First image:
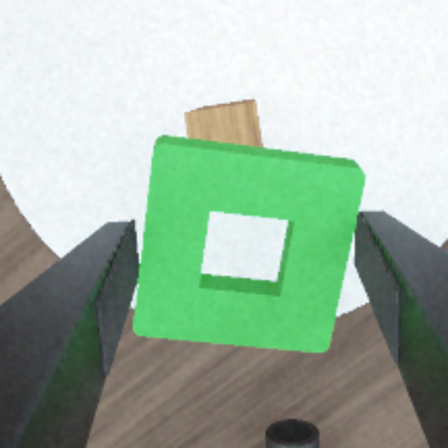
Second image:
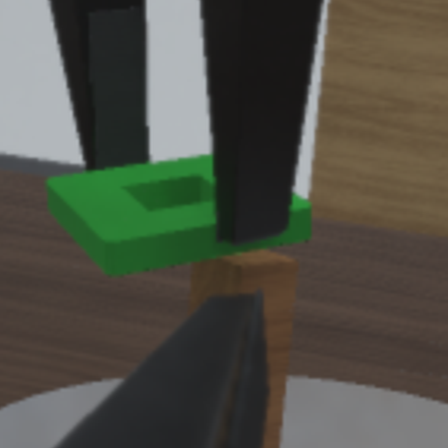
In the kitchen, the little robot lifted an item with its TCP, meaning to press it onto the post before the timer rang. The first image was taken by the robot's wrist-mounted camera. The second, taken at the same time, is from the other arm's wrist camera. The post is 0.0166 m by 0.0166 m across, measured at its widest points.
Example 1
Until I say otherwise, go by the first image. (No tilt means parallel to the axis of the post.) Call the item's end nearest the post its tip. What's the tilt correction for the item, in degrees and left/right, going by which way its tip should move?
5° right
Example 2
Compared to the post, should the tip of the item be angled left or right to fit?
Right.
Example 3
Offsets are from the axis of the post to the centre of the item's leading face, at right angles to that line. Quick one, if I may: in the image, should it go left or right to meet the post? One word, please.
left
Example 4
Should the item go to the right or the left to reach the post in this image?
The left
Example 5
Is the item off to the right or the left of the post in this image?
The right
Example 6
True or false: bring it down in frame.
False
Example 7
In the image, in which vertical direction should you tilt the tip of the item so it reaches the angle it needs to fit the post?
Down
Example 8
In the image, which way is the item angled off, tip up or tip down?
Tip up
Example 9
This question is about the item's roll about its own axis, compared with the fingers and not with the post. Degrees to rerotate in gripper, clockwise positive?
-11°
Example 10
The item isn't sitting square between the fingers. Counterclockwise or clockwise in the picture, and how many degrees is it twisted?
Clockwise, 11°
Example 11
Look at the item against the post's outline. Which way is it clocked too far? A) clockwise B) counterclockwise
A
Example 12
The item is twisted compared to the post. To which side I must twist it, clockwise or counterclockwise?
Counterclockwise
